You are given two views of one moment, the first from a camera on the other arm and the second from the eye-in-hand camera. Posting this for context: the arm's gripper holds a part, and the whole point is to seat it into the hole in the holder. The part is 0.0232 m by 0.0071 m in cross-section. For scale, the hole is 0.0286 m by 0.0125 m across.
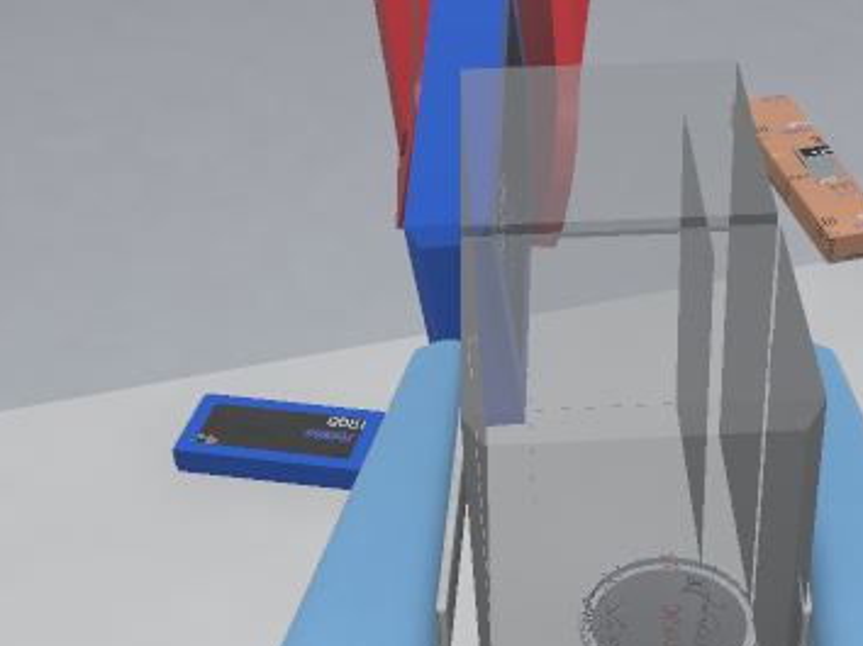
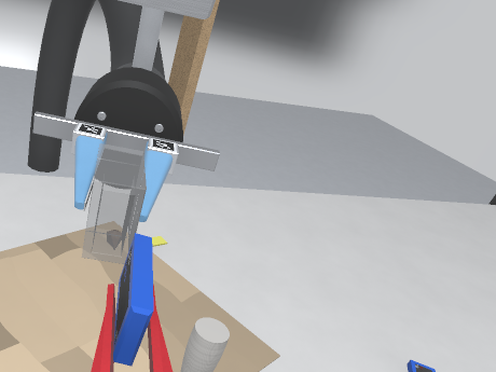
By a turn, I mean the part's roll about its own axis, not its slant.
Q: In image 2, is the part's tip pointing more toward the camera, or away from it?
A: Away
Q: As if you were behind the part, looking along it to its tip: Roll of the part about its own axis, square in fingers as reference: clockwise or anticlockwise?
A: Clockwise
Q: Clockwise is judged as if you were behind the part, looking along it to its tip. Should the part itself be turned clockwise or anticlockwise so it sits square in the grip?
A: Anticlockwise
